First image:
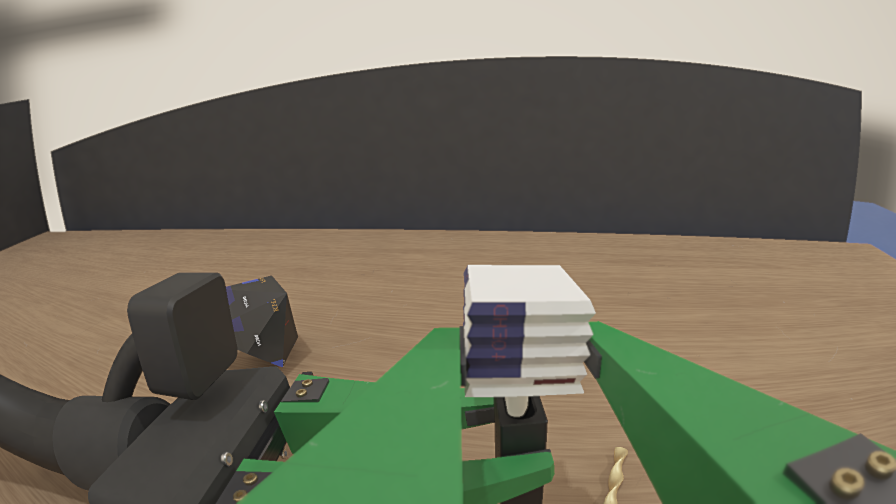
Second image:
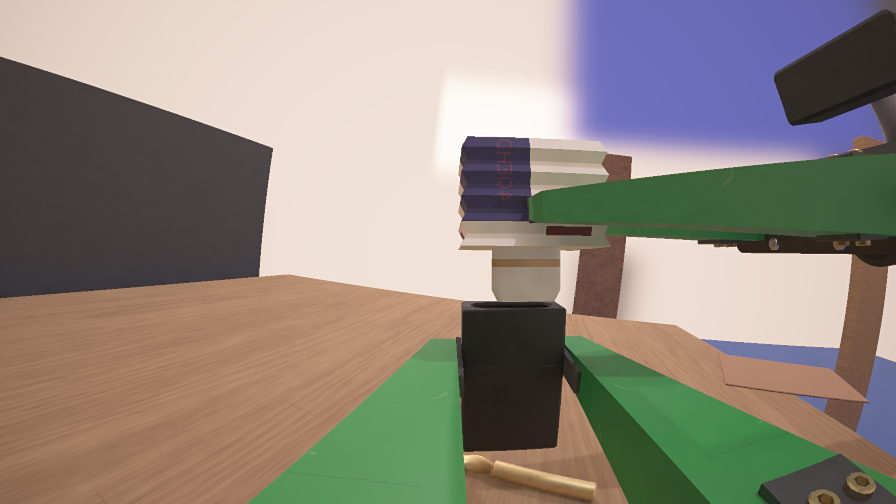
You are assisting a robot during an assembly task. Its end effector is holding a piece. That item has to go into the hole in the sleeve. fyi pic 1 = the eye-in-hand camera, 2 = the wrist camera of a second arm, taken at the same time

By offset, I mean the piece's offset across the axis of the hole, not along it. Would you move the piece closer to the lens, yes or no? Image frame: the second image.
No
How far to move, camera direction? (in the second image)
1 mm away from the camera.
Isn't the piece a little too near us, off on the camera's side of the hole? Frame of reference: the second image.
Yes
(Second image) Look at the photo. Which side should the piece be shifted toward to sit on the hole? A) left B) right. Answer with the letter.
A
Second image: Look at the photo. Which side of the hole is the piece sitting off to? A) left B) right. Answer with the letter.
B
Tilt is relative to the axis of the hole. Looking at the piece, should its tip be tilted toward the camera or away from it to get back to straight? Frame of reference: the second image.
away
